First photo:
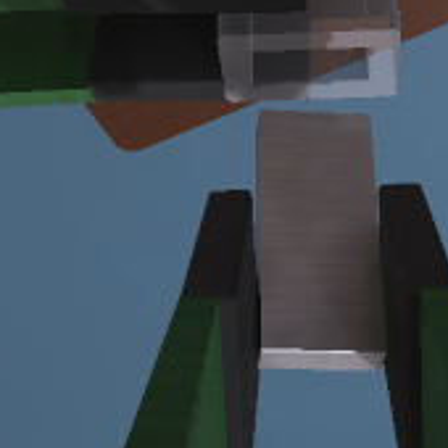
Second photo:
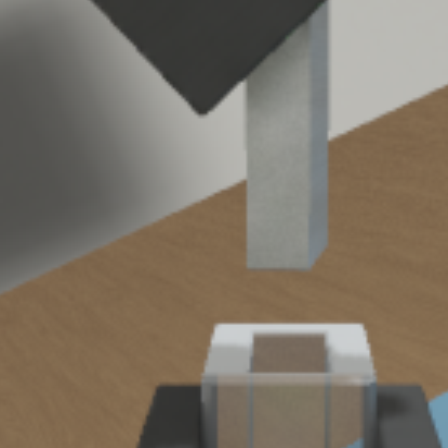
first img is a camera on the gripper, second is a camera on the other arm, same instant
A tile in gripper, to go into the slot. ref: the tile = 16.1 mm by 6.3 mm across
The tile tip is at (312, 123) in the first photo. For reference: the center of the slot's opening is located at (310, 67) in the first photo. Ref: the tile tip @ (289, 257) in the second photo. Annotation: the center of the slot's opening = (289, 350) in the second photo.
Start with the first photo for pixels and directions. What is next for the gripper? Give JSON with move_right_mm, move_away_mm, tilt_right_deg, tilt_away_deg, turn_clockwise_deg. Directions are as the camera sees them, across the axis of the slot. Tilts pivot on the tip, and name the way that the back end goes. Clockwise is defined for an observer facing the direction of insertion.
{"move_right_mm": 0.0, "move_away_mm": 0.0, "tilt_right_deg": 0, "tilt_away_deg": 0, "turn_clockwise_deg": -8}
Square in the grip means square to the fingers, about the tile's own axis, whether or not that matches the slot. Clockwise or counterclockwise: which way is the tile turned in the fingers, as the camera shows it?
clockwise
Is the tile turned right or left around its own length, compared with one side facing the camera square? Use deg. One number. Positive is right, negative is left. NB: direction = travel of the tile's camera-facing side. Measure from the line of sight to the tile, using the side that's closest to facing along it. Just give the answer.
8
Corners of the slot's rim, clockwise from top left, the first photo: (249, 53), (370, 48), (368, 80), (252, 85)
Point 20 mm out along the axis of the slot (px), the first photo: (314, 182)
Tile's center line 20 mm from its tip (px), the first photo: (317, 247)
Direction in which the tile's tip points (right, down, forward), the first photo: [-0.03, -0.80, 0.59]
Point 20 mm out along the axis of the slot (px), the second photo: (289, 162)
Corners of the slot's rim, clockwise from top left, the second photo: (253, 332), (325, 332), (330, 372), (248, 372)
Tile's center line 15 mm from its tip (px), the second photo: (289, 113)
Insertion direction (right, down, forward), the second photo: [0.00, 0.99, 0.16]
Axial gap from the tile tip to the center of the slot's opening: 10.1 mm
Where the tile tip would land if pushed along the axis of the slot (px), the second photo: (289, 350)
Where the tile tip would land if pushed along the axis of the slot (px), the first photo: (310, 67)
